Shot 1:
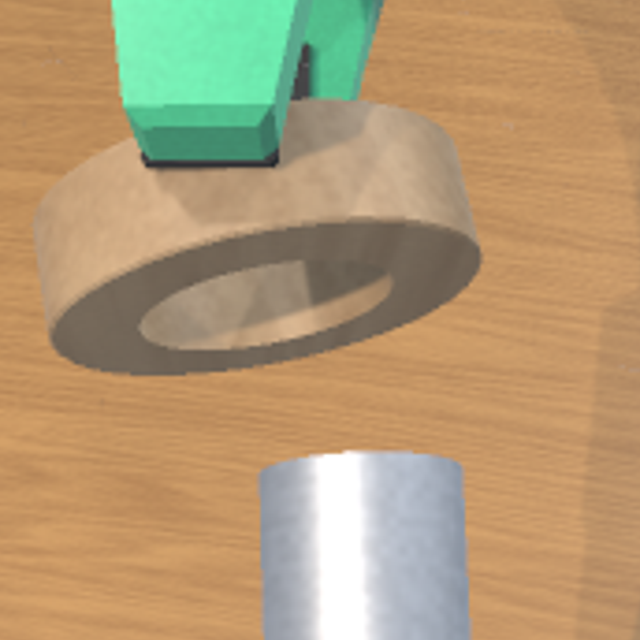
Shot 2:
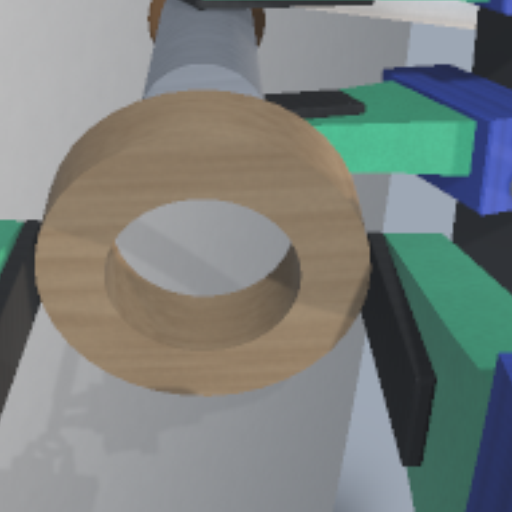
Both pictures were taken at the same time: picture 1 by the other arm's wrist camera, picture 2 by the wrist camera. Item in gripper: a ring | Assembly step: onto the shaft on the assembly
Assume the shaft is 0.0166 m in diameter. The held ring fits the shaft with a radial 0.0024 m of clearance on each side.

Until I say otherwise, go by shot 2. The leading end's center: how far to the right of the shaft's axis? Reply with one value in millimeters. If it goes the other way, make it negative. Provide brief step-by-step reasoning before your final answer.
Leading end at [203, 226], shaft at [202, 125]
Gap along the axis ≈ 14.2 mm
Pushed straight on, it lands at [204, 177]
Its miss has a component of 3.6 px to the right
Scale that way ≈ 7.74 px/mm
Offset = 3.6 / 7.74 = 0.5 mm
So: 0.5
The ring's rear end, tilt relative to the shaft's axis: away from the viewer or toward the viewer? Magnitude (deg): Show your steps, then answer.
If it were straight, the ring would be seen about 27° from end-on
It's seen about 36° from end-on
Its rear end leans 36 - 27 = 9° away from the viewer, so its leading end points toward the viewer
So: away, 9°
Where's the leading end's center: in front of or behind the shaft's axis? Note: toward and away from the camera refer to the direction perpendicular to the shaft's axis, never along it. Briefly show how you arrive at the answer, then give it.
Shot 2: leading end at [203, 226], shaft at [202, 125]
Shot 1: leading end at [267, 308], shaft at [360, 472]
Let g be the gap along the axis, d the offset away from shot 2's camera, and s the offset to the right in shot 2
s ≈ 0.5 mm
In shot 2 it looks 11.9 mm out along the axis: 0.36 g + 0.93 d = 11.9
In shot 1 it looks 14.0 mm out along the axis: 0.98 g + 0.18 s = 14.0
Solving: g = 14.2 mm, d = 7.3 mm
So: behind
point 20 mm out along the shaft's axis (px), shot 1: [352, 241]
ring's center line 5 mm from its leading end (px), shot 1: [256, 252]
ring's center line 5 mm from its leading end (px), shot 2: [202, 252]
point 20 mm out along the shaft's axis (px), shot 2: [200, 190]
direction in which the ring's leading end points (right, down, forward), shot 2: [0.01, -0.42, 0.91]
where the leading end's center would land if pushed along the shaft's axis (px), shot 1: [270, 474]
